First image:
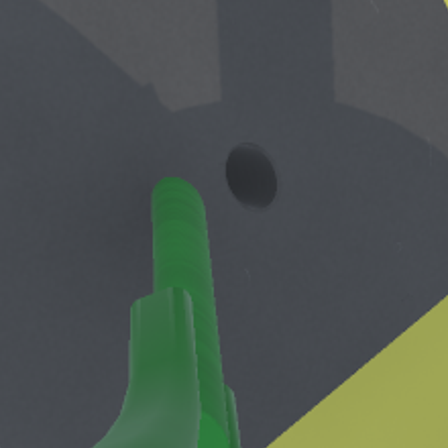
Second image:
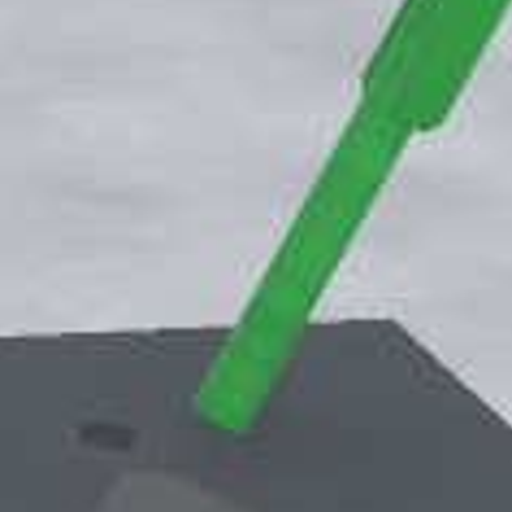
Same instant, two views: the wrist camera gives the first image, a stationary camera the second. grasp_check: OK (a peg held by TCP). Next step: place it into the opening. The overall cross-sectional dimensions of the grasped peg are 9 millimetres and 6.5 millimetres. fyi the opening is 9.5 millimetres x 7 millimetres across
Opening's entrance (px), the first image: (253, 177)
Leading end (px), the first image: (178, 205)
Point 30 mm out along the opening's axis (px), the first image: (362, 195)
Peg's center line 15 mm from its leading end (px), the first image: (181, 251)
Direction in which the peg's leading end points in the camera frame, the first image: [0.00, -0.46, 0.89]
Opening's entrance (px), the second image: (108, 433)
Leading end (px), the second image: (217, 419)
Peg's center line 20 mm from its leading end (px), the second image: (300, 270)
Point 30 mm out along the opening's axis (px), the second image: (126, 189)
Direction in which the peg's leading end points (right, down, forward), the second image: [-0.48, 0.86, 0.16]
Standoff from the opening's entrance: 2.8 mm
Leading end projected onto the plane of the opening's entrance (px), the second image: (215, 441)
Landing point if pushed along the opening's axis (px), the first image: (170, 204)

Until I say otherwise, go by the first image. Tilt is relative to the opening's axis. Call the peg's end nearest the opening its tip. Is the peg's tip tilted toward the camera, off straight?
No.

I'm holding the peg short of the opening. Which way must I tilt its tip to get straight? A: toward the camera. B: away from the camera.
A

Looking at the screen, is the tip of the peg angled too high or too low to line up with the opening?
Too high

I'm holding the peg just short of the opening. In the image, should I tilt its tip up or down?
Down

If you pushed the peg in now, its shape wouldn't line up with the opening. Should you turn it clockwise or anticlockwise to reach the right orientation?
Turn it anticlockwise.

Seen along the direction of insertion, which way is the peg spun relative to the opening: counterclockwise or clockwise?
It's spun clockwise.

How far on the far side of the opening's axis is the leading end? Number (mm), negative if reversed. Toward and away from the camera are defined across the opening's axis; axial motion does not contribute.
-11.4

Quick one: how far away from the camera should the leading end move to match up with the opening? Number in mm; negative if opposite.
+11.4

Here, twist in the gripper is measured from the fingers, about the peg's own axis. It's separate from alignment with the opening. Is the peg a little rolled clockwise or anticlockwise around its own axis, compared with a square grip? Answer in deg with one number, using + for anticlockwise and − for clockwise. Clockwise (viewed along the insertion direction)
+5

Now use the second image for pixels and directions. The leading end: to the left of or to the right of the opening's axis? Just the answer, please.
Right
